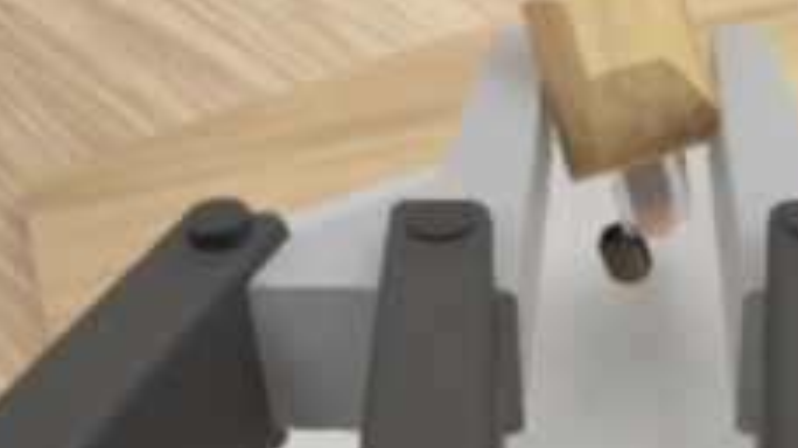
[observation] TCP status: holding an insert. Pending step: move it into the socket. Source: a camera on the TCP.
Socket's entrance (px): [625, 252]
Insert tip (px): [653, 211]
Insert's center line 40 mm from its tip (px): [619, 56]
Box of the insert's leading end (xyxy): [630, 183, 676, 240]
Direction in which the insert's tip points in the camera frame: [0.08, 0.38, 0.92]
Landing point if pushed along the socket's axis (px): [651, 245]
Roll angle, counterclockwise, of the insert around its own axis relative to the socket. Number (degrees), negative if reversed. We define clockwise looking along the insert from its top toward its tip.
-4
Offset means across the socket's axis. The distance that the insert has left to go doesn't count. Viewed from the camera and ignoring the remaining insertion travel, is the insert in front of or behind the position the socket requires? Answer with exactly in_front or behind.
behind
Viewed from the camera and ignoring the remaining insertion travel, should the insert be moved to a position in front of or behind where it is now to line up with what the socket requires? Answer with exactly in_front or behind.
in_front
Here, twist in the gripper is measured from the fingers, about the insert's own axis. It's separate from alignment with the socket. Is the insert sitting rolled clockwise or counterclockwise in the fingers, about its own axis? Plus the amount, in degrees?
Counterclockwise, 16°
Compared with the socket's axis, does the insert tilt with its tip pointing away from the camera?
Yes
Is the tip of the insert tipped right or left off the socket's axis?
Right
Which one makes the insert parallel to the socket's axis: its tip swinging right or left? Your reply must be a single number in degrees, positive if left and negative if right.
5
